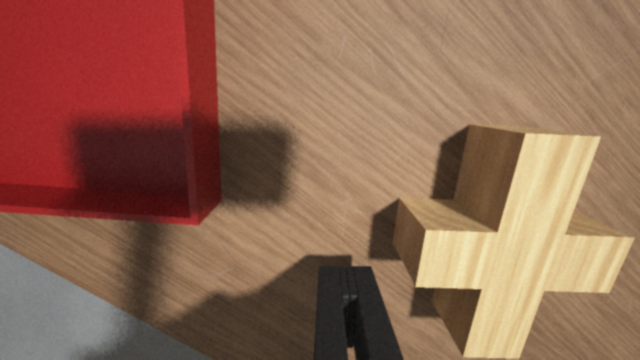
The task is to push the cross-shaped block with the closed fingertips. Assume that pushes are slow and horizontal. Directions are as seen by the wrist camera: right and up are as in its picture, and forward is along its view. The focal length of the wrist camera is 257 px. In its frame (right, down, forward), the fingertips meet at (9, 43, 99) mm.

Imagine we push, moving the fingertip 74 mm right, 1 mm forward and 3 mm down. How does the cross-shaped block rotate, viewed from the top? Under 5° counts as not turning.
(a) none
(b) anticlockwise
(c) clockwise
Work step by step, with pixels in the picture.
The push goes from (344, 291) to (532, 296).
In the picture, it goes mostly right.
The center of mass is at (494, 240).
The push's line passes below the center of mass.
Pushing right, below the center of mass, turns it counterclockwise.
Answer: b
